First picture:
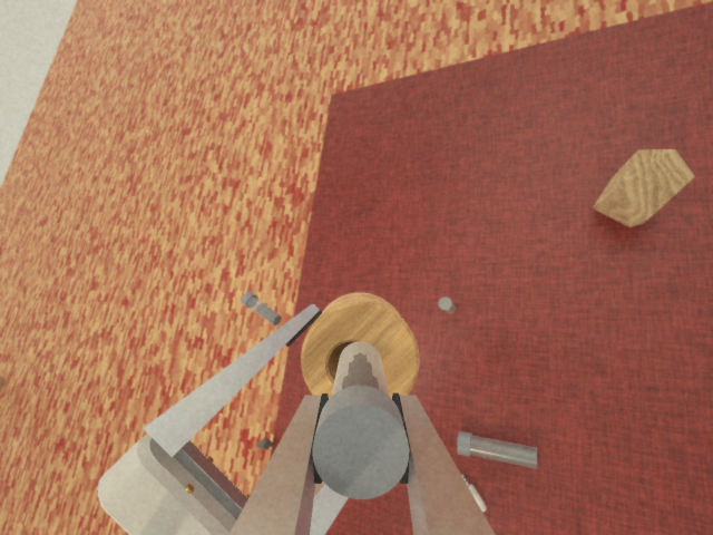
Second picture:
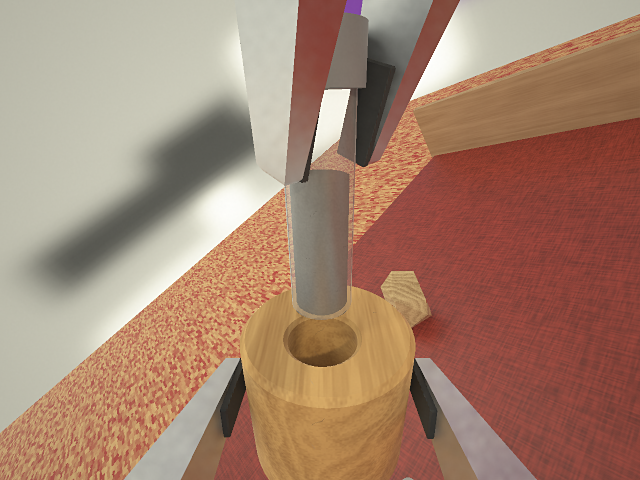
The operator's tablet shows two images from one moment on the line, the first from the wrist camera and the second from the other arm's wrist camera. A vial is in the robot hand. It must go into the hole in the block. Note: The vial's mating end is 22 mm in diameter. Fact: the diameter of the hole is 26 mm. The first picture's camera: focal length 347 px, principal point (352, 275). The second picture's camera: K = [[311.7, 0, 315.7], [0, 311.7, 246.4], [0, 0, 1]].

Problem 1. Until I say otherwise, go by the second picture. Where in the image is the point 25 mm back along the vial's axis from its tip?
(320, 242)
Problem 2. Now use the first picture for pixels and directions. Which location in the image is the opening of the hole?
(351, 365)
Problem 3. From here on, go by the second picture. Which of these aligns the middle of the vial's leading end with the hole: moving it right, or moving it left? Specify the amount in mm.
0 mm
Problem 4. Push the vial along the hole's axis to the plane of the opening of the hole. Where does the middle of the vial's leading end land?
(322, 324)
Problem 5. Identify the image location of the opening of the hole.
(322, 336)
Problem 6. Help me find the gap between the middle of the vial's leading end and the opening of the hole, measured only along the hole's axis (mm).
10
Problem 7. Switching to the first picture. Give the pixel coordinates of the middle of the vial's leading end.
(360, 362)
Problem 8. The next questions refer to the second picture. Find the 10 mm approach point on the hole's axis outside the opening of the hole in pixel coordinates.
(322, 314)
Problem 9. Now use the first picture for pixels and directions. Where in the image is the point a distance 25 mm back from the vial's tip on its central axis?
(360, 377)
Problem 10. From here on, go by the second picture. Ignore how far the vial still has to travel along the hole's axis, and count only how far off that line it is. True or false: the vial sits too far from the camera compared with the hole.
True
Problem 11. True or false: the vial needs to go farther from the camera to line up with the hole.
False
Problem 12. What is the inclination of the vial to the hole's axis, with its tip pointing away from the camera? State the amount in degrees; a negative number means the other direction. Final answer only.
0
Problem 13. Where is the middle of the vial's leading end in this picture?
(321, 302)
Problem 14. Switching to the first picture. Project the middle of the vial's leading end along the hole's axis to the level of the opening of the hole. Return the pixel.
(360, 356)
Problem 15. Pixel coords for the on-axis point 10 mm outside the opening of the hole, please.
(350, 371)
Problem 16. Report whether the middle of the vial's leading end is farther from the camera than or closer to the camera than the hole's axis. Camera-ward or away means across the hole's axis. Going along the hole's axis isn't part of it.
Closer
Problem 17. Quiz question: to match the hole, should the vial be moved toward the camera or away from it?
Away from it
